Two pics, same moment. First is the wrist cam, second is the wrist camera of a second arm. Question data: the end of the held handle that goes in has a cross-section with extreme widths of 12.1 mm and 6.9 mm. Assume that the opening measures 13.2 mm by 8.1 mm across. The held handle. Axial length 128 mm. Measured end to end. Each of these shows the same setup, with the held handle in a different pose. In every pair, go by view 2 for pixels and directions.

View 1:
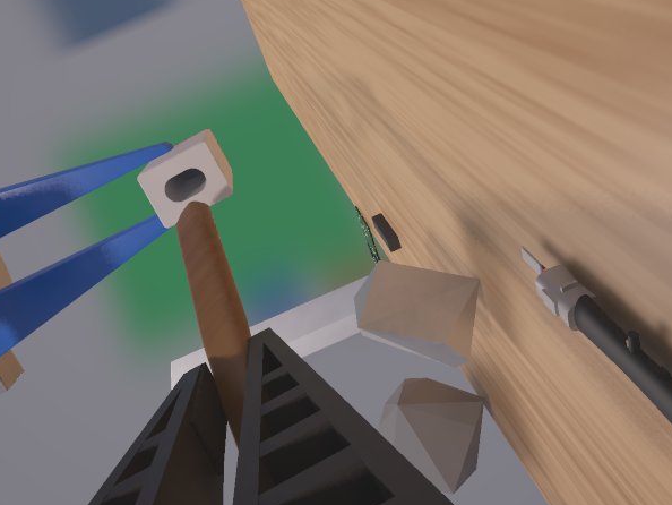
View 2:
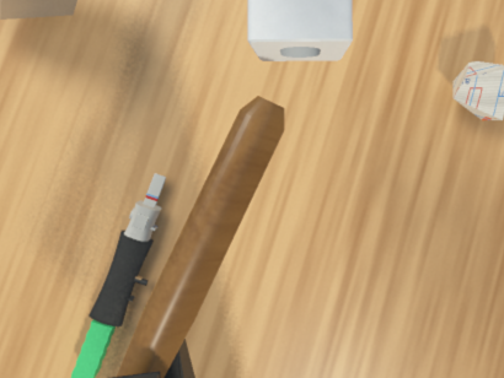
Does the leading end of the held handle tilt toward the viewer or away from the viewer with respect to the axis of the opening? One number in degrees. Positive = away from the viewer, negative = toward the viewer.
-2
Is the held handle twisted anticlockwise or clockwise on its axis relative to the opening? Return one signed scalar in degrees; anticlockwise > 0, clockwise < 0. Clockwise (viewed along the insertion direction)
28
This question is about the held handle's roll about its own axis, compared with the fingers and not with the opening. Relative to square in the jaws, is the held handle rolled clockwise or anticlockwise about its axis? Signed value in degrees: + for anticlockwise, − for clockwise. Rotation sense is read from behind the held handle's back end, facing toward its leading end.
28
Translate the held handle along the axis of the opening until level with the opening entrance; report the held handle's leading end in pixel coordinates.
(271, 52)

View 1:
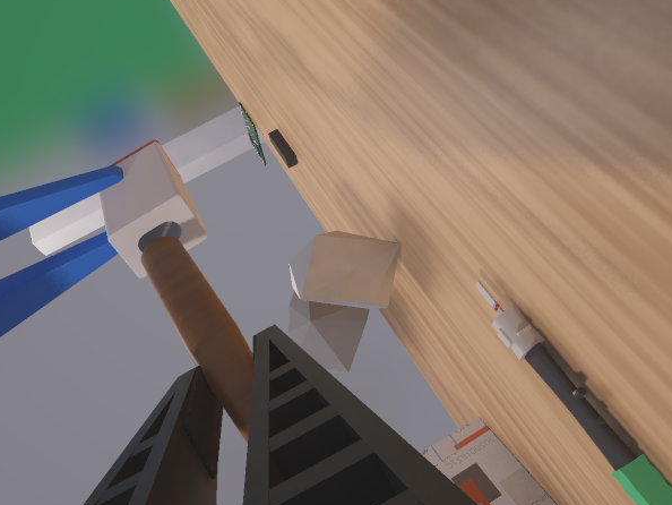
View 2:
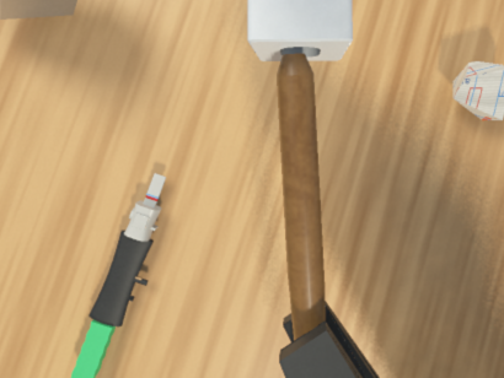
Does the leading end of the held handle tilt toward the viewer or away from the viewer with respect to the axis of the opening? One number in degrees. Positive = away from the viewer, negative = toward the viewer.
-8
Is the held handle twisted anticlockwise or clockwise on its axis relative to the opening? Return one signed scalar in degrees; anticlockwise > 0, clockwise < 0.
-7
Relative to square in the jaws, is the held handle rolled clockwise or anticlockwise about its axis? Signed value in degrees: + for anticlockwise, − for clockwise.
-6
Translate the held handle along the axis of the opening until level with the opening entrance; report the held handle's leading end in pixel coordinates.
(293, 51)

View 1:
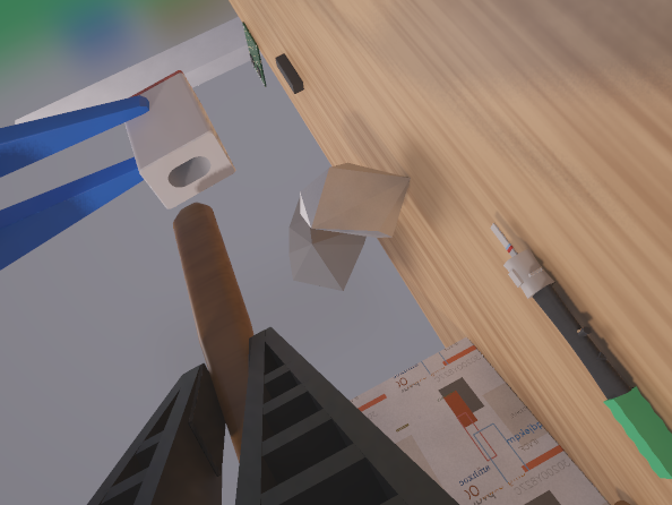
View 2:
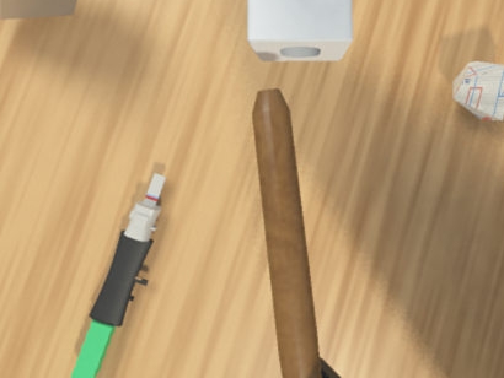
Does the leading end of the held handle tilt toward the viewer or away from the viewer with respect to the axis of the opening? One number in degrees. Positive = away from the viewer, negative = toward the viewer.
2
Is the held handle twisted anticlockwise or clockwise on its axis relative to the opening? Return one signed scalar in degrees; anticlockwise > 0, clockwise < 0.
0
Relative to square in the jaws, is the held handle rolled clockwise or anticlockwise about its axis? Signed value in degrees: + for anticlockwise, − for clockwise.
0
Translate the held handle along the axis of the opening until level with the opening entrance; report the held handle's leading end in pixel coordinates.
(269, 48)

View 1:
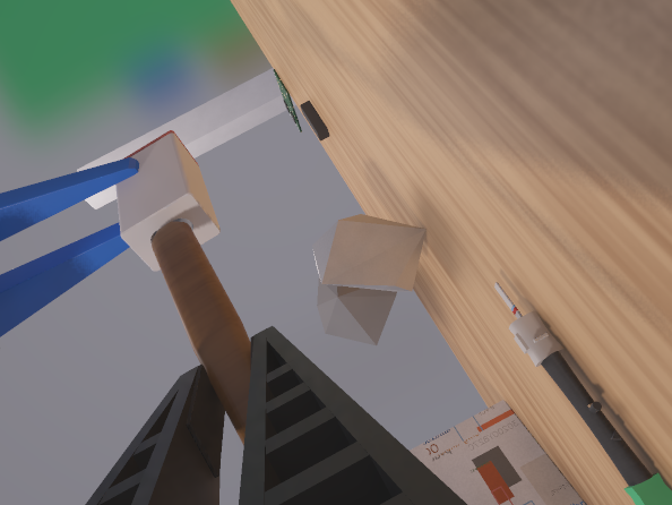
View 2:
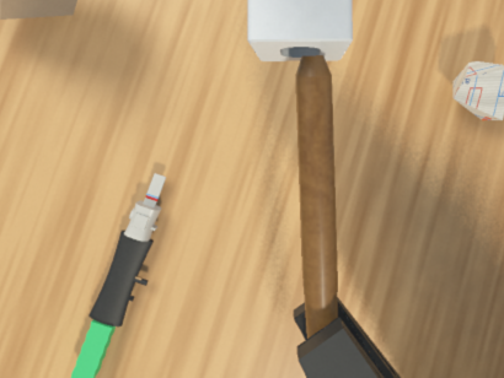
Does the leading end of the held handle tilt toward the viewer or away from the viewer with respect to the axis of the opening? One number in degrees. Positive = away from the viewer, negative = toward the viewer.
-9
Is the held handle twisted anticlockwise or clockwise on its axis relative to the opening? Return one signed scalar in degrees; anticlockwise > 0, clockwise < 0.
-4
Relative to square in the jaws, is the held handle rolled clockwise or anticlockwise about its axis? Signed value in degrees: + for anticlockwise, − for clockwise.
0
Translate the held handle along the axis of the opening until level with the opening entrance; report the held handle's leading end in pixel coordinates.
(312, 52)

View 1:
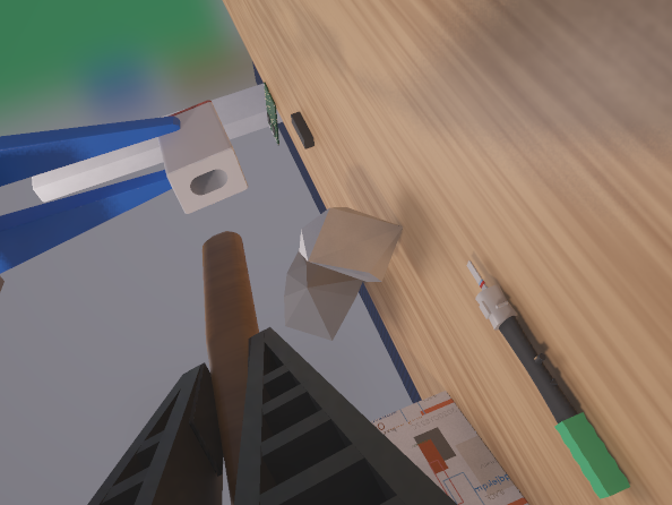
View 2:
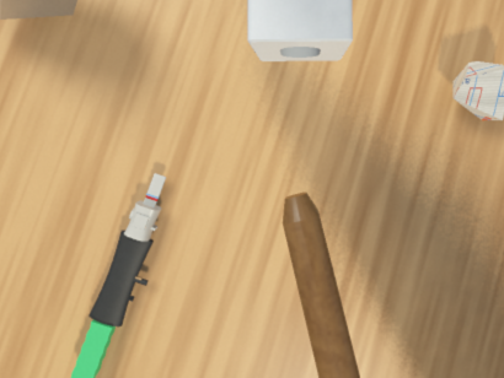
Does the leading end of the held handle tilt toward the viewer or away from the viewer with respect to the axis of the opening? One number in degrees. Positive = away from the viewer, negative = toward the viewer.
5
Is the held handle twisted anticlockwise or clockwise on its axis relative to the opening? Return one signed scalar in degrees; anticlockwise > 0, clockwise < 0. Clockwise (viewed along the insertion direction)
1
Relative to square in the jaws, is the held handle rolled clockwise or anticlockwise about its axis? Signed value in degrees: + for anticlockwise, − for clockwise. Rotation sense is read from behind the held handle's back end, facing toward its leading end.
-7
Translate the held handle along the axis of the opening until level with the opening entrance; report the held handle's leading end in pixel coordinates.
(294, 50)

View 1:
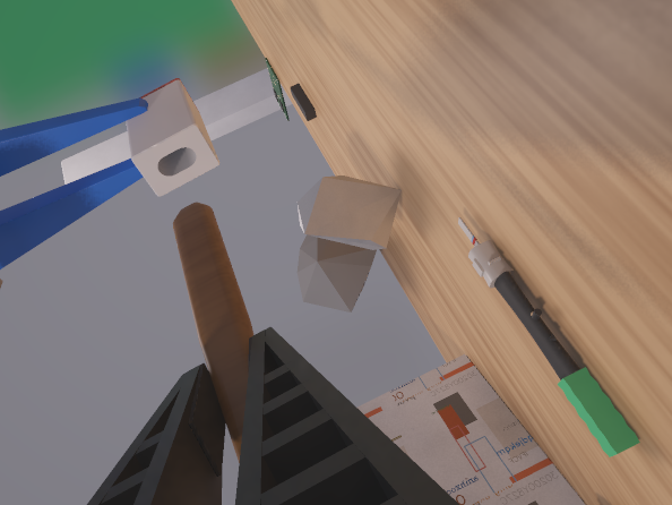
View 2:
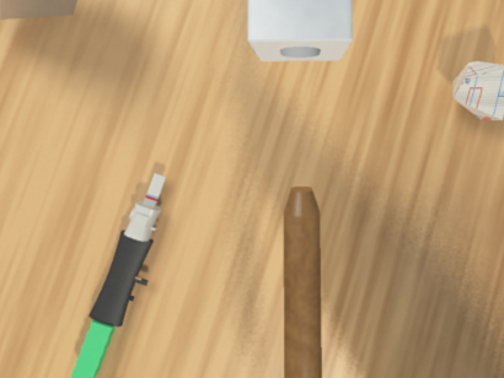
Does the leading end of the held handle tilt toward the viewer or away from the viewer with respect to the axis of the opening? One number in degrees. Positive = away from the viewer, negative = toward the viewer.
0
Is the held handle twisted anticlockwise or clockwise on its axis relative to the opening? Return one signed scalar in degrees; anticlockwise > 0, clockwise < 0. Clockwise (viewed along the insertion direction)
0
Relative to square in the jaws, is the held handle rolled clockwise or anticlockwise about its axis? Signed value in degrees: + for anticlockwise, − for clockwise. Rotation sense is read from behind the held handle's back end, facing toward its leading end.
0
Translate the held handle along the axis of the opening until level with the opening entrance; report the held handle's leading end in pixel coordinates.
(300, 52)
